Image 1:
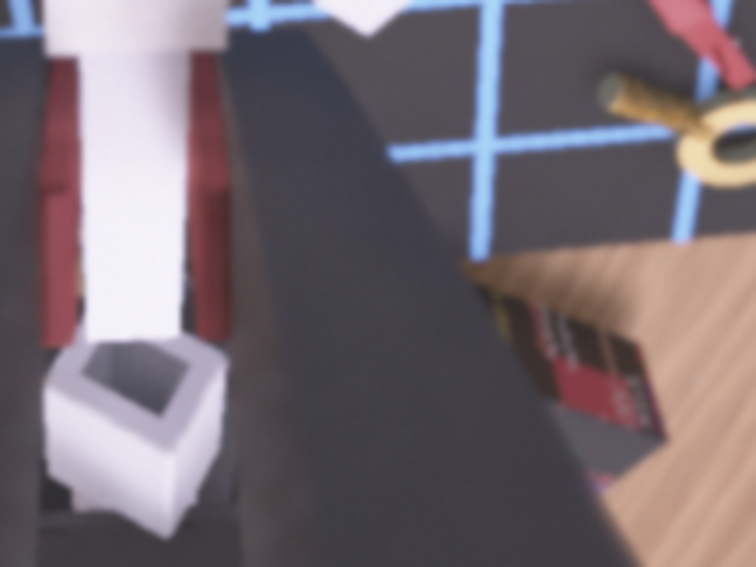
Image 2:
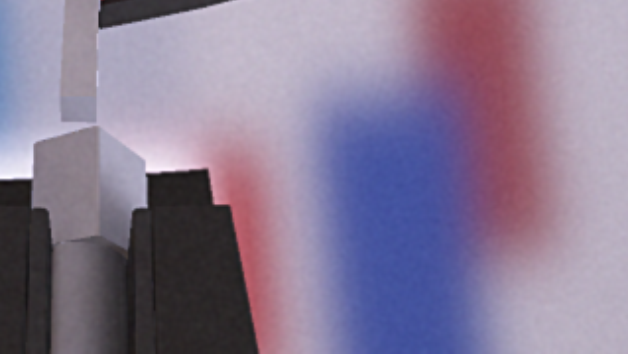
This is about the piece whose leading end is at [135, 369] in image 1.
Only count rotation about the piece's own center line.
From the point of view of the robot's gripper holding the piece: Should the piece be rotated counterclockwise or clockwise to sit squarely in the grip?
clockwise
